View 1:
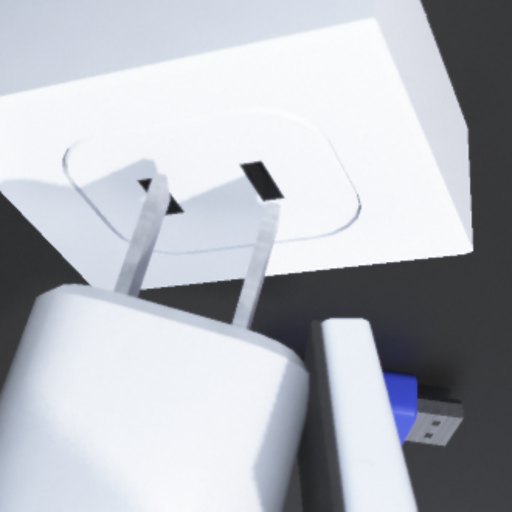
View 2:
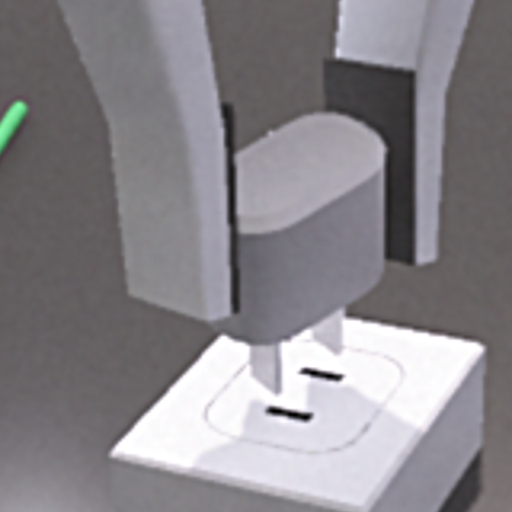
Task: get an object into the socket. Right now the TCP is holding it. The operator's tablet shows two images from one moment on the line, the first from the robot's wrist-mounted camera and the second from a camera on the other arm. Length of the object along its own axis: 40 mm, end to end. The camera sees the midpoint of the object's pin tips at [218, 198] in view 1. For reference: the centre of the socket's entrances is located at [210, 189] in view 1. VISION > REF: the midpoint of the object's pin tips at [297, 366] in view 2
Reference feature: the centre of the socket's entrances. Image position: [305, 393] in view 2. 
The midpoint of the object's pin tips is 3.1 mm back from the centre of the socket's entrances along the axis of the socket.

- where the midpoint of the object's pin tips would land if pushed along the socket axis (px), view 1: [221, 175]
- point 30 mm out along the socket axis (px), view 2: [301, 219]
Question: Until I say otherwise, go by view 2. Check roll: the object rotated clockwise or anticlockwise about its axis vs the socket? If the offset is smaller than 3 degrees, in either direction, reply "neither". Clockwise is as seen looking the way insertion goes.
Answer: clockwise
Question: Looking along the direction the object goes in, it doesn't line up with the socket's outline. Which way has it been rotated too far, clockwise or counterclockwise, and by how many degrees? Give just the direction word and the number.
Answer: clockwise 25
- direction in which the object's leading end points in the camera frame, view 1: [0.29, -0.86, 0.41]
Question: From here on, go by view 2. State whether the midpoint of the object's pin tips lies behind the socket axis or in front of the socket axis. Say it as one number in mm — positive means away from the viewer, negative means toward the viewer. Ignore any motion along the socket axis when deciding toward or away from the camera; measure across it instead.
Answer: +3
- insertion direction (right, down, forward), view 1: [0.13, -0.79, 0.60]
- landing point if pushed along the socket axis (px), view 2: [297, 383]
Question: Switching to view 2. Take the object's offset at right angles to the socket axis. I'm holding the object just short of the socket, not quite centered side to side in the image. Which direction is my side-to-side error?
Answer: Leftward.
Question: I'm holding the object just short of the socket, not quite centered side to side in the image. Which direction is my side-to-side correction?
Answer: Rightward.
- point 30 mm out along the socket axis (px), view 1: [176, 441]
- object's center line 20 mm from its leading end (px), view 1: [164, 370]
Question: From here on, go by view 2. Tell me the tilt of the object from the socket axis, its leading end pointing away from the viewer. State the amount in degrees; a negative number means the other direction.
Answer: +14
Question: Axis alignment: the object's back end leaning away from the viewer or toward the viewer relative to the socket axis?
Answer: toward
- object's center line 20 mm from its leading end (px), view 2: [294, 270]
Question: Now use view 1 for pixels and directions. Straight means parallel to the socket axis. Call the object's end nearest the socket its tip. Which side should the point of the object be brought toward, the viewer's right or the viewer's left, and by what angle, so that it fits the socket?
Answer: The viewer's left, 9°
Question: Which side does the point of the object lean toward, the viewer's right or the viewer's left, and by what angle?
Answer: The viewer's right, 9°
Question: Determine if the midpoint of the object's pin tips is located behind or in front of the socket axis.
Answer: in front
